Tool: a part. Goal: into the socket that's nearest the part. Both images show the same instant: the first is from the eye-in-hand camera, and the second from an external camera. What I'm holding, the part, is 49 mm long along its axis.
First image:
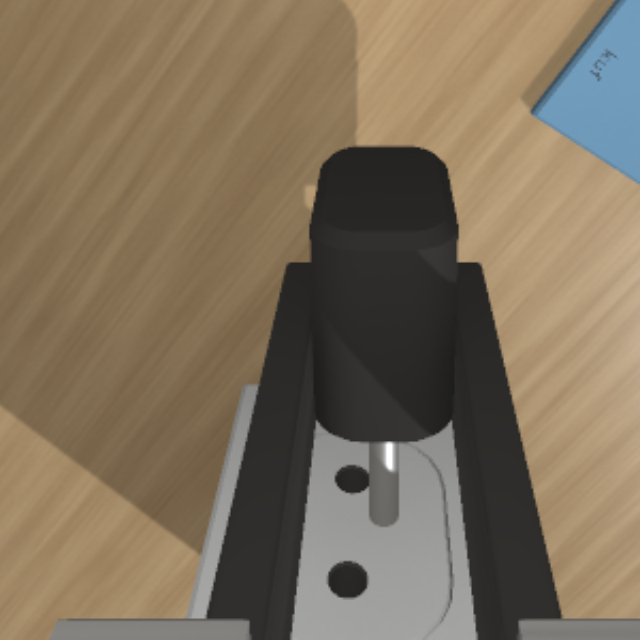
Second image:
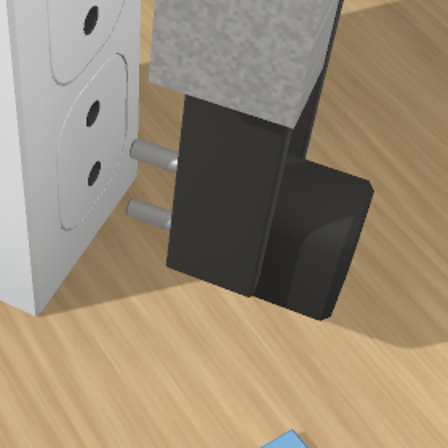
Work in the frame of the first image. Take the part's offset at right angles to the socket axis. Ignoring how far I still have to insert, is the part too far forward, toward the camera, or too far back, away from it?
It's too far back.
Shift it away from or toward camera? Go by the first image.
Toward
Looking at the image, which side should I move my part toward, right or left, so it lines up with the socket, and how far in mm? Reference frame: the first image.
Left, 5 mm
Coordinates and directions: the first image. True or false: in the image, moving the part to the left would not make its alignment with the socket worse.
True
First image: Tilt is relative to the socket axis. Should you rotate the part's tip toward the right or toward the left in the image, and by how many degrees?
Toward the left, 4°
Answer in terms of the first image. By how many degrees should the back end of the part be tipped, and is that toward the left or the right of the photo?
4°, toward the right.
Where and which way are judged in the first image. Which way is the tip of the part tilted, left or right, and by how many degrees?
Right, 4 degrees
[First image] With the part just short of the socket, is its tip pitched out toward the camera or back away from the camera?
Out toward the camera
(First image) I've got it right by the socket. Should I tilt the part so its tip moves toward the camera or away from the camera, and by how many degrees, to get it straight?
Tip away from the camera, 2°
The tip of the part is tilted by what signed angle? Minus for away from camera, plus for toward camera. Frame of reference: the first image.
+2°
